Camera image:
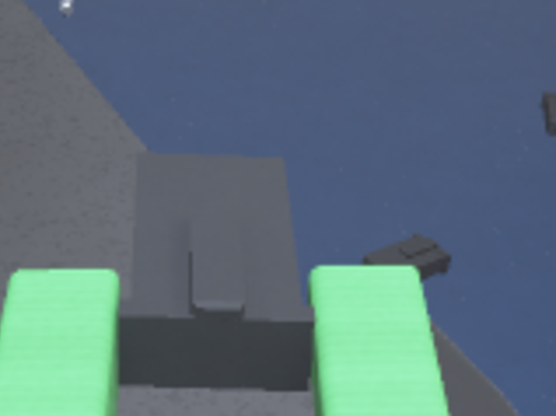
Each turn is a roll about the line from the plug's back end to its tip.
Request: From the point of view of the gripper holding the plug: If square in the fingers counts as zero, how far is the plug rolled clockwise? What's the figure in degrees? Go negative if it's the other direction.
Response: 4
